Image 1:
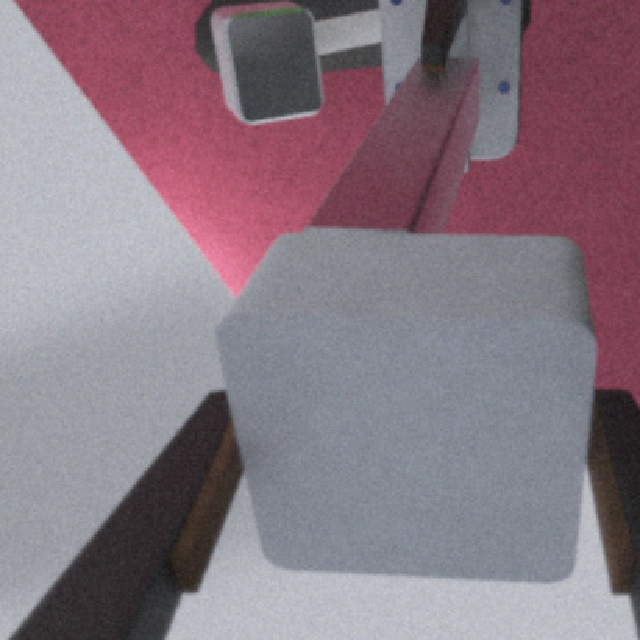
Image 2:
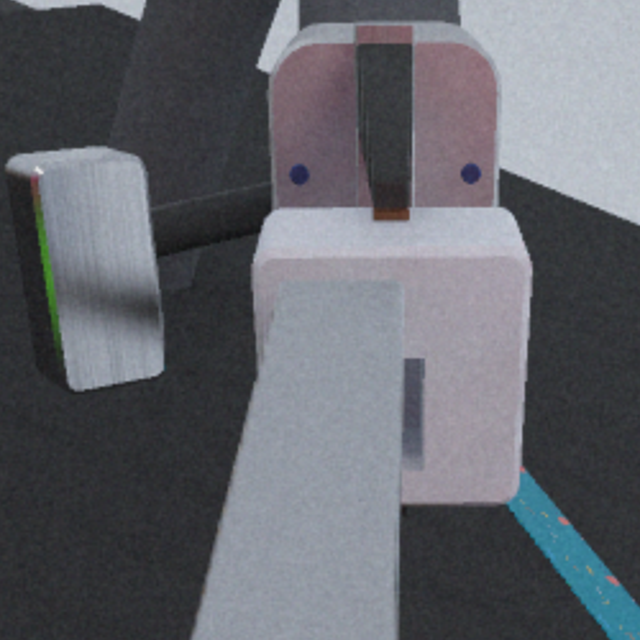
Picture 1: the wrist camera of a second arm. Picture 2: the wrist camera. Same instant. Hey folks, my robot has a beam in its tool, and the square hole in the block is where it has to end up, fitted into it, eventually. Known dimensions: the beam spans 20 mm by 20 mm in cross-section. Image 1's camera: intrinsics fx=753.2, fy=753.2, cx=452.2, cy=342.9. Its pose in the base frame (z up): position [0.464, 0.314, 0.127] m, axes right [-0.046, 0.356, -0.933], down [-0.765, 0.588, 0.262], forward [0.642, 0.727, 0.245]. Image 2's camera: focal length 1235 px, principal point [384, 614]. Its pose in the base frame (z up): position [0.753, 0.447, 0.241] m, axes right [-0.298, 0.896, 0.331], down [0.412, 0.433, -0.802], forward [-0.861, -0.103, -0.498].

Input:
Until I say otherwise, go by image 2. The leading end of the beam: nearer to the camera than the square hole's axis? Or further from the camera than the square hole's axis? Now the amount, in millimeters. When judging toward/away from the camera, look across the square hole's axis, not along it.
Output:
Nearer, 19.4 mm
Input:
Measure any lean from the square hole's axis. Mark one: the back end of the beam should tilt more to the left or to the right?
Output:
right
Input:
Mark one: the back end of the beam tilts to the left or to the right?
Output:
left
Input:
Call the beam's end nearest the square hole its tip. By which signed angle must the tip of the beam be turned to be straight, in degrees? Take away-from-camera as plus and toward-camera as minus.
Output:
+3°
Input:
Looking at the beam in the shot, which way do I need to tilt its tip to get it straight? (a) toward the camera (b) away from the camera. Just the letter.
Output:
b
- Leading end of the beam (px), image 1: [360, 278]
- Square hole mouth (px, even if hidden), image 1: [462, 334]
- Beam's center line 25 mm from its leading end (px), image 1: [387, 220]
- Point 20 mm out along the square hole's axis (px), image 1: [469, 279]
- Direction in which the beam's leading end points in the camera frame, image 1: [-0.13, 0.56, -0.82]
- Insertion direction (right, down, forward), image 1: [-0.08, 0.53, -0.84]
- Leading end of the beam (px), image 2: [342, 339]
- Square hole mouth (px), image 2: [363, 416]
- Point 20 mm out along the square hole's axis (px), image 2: [362, 464]
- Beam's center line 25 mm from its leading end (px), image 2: [334, 406]
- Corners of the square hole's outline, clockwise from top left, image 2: [300, 359], [424, 358], [423, 471], [305, 471]
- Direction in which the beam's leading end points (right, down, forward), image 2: [0.02, -0.58, 0.82]
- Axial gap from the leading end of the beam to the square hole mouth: 13.5 mm
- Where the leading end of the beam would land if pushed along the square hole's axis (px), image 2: [344, 312]
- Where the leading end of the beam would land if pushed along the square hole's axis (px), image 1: [346, 315]
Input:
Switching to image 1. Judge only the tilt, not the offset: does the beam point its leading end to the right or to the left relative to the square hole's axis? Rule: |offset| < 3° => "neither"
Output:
neither
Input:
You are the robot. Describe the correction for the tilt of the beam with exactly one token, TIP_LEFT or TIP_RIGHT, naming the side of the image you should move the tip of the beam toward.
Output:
TIP_RIGHT
